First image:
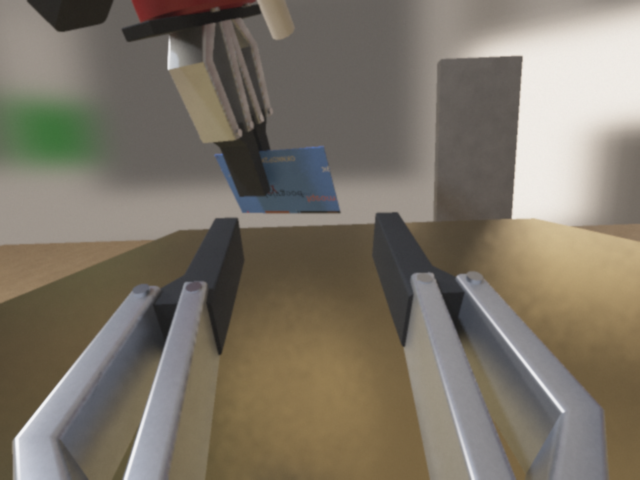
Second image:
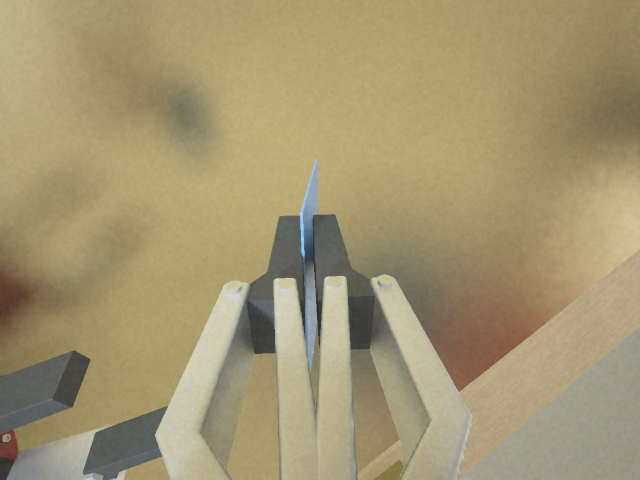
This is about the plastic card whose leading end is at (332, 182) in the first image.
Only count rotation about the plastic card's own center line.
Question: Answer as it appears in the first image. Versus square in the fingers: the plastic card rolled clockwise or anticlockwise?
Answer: Anticlockwise
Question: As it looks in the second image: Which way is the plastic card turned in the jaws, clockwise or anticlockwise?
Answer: Clockwise
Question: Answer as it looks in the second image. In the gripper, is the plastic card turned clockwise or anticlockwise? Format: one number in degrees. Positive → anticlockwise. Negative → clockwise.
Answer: -7.7
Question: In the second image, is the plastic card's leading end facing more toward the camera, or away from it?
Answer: Away
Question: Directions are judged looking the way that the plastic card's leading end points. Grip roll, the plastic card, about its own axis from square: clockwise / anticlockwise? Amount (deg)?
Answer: 7.7° clockwise
